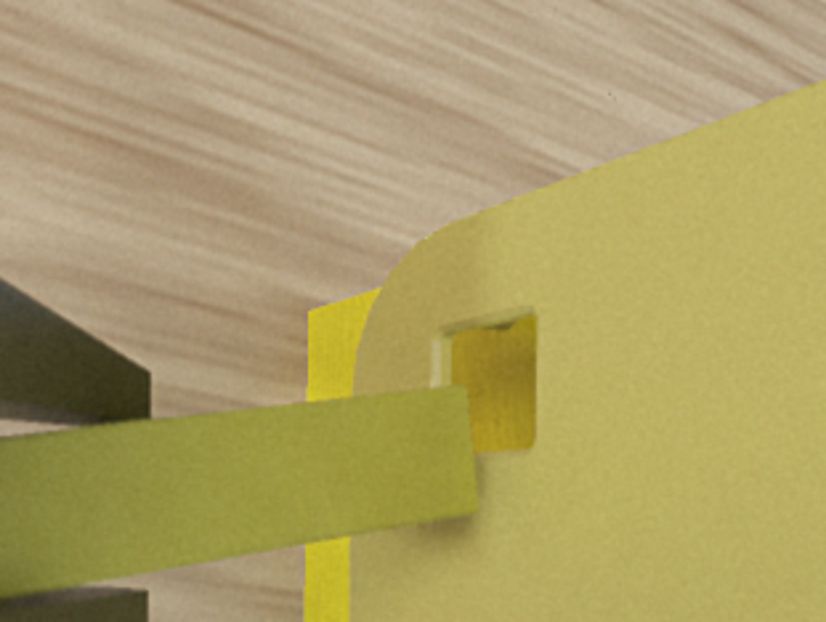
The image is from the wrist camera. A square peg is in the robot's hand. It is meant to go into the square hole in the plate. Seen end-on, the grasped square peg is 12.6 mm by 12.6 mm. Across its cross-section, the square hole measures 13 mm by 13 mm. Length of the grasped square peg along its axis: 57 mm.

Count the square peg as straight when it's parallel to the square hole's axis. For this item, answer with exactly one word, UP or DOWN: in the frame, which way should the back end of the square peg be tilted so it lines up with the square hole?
UP
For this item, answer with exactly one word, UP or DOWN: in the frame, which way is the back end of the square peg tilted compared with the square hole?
DOWN
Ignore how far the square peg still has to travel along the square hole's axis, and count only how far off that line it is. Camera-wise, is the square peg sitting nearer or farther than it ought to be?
farther
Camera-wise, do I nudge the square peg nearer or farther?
nearer
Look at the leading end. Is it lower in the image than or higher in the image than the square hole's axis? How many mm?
Lower, 7 mm
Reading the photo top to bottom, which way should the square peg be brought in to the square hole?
Toward the top
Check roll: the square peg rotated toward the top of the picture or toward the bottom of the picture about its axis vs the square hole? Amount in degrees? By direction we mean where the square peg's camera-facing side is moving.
0°
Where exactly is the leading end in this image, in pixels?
x=432, y=451
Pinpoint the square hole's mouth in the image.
x=480, y=387
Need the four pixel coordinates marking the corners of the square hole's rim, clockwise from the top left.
x=436, y=332, x=532, y=310, x=530, y=448, x=434, y=455
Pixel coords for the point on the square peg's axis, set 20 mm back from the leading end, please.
x=265, y=476
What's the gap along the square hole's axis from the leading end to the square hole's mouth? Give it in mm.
3 mm
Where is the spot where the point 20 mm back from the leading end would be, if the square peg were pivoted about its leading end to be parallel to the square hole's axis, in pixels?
x=264, y=444
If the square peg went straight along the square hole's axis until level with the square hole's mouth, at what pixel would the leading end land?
x=453, y=452
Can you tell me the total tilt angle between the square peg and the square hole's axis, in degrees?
8°
